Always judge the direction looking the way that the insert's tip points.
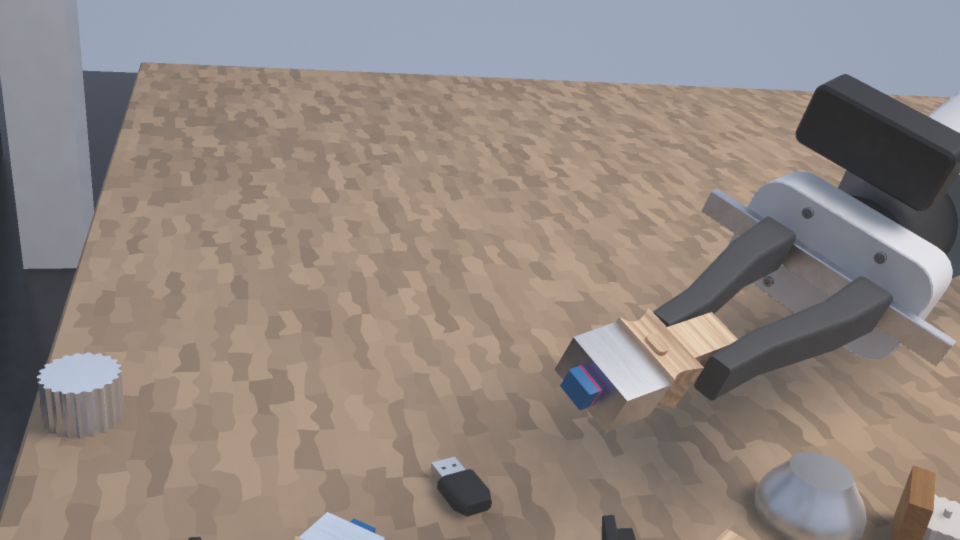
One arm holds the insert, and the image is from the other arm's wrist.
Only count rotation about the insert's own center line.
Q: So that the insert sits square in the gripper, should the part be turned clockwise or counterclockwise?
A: clockwise
